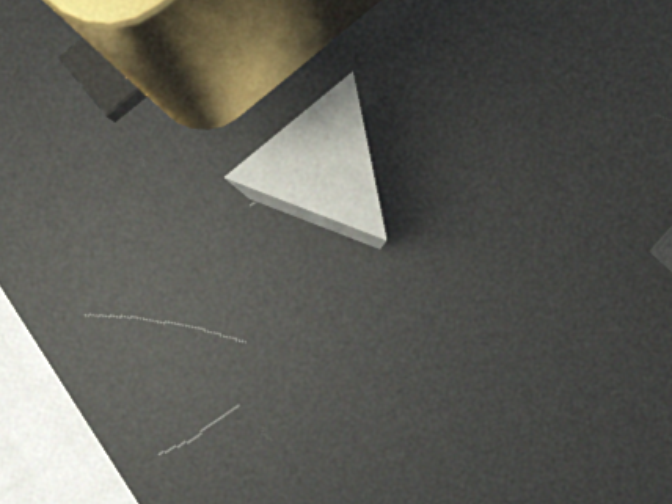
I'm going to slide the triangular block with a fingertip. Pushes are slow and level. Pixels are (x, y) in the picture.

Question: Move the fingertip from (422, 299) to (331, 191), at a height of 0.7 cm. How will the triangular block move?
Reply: It slides along with almost no turn.
